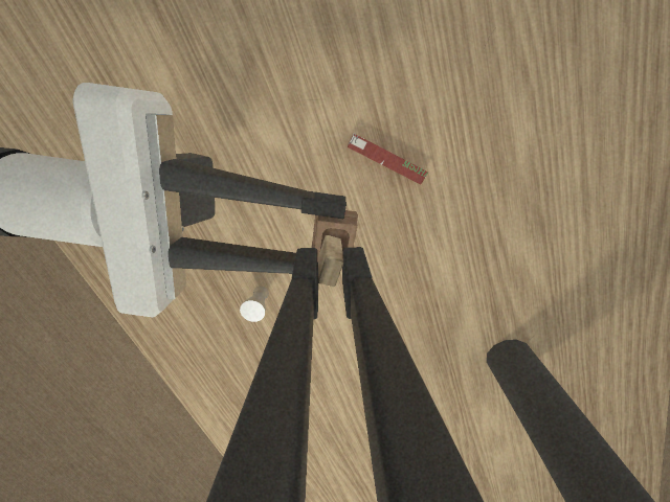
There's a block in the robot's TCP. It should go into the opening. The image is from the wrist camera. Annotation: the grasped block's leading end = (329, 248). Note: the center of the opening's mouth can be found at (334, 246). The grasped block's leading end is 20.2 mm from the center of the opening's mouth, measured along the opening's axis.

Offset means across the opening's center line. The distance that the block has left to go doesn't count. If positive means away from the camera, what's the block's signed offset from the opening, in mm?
-7.9 mm
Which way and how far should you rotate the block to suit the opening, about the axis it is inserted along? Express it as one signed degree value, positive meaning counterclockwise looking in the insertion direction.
+8.9°
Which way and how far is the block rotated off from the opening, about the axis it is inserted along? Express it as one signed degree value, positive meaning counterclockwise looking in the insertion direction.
-8.9°
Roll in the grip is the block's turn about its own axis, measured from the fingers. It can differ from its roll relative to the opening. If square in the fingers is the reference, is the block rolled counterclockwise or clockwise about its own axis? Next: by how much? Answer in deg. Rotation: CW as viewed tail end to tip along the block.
Clockwise, 17.3 degrees
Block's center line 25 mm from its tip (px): (330, 271)
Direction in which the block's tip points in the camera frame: [-0.01, -0.42, 0.91]
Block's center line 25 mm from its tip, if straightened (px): (330, 271)
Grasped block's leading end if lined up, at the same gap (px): (335, 261)
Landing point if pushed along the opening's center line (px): (328, 234)
